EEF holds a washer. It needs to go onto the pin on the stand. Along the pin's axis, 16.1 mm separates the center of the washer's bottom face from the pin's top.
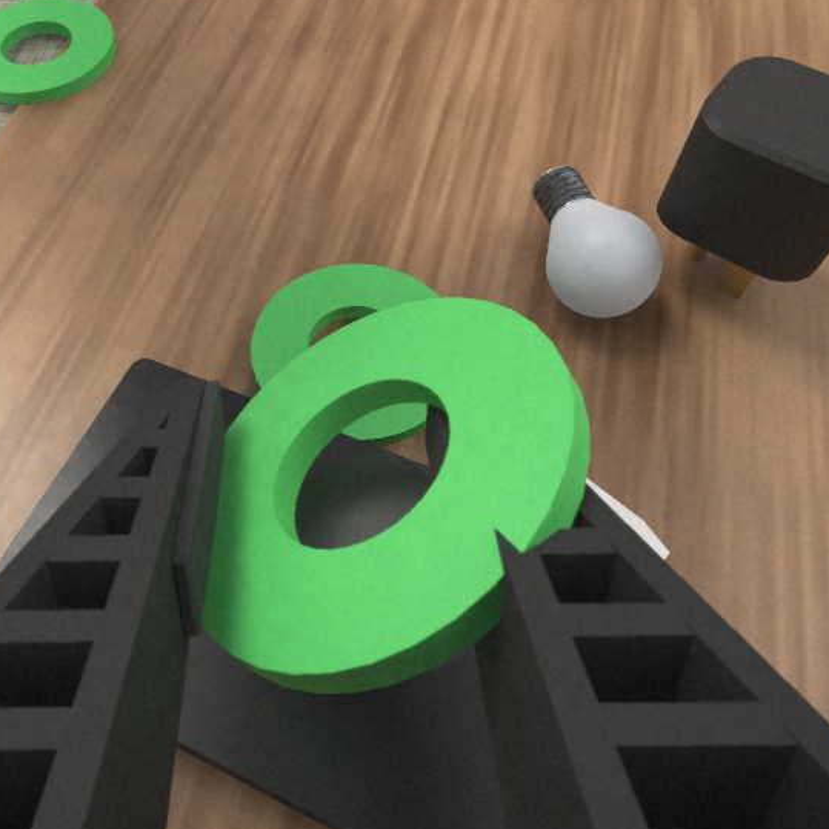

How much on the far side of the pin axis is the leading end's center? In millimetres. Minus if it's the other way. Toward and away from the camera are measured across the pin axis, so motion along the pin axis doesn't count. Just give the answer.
-0.9
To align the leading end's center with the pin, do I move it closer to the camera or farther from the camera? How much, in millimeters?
farther, 0.9 mm
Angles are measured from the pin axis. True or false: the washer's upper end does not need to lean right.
false
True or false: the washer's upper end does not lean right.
true
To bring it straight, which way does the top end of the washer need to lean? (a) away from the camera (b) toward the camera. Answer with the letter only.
b
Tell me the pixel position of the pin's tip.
(371, 527)
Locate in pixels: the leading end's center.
(377, 481)
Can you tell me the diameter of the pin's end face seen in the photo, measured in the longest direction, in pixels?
167 px
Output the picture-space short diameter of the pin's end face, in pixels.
156 px
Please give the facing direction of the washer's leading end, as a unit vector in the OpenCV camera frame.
[0.56, 0.65, 0.52]
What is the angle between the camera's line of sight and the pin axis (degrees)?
22°
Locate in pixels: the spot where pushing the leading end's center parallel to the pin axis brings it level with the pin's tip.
(372, 534)
